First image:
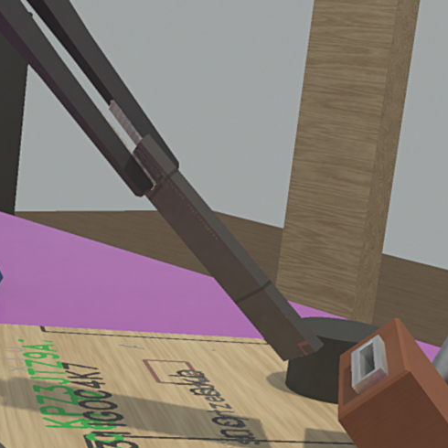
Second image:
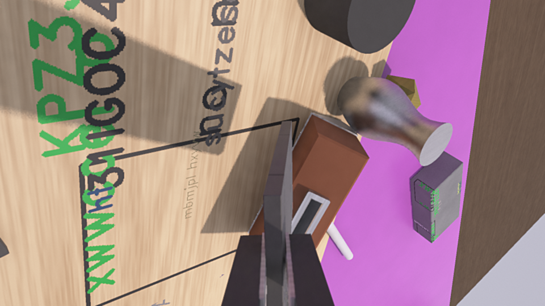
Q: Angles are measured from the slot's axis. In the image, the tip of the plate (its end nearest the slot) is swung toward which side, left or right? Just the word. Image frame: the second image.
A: right
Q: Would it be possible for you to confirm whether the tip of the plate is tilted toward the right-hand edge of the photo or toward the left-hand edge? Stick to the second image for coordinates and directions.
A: It is tilted toward the right-hand edge.
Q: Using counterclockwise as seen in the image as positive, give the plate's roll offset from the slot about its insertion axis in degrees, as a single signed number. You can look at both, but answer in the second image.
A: 28
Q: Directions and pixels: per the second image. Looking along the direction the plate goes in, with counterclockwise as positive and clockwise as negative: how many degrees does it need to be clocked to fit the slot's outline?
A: -28°
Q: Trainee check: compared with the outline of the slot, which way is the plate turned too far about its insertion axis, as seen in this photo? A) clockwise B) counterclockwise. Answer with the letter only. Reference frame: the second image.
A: B
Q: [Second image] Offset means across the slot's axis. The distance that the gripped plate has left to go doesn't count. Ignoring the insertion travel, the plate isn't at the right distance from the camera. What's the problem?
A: It's too close to the camera.
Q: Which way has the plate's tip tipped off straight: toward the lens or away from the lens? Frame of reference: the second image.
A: Away from the lens, by 3°.
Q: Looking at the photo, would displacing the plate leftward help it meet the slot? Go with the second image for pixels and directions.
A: No
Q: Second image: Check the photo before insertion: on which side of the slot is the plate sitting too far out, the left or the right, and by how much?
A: The left, 2.6 mm
